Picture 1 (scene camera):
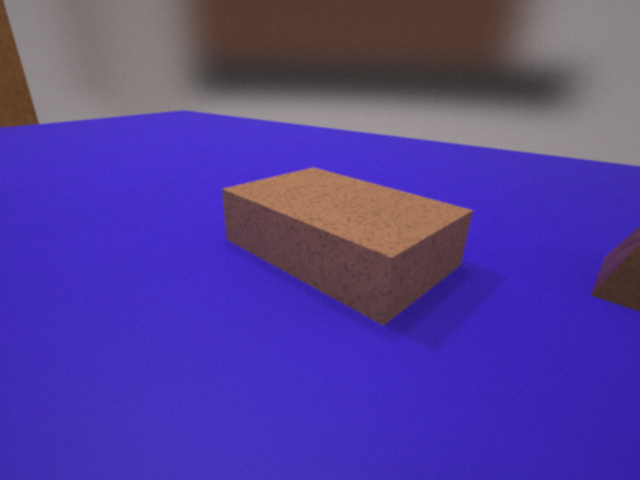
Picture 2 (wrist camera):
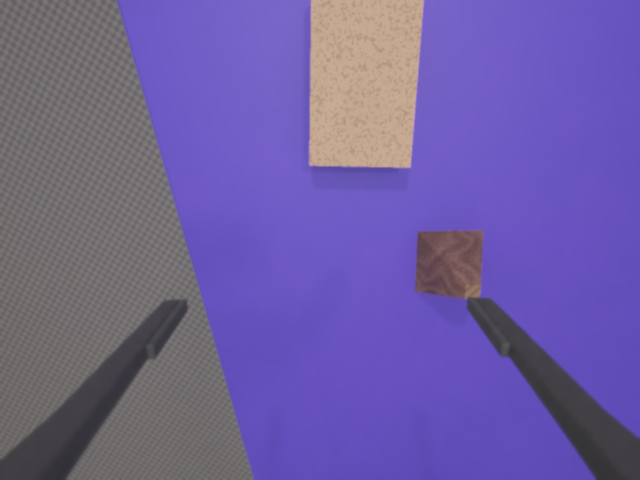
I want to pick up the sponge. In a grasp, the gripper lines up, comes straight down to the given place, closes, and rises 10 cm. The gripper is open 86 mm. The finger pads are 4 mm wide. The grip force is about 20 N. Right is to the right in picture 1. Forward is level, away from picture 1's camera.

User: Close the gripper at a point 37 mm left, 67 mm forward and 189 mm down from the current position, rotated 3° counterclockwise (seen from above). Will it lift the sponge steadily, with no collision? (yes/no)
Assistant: yes
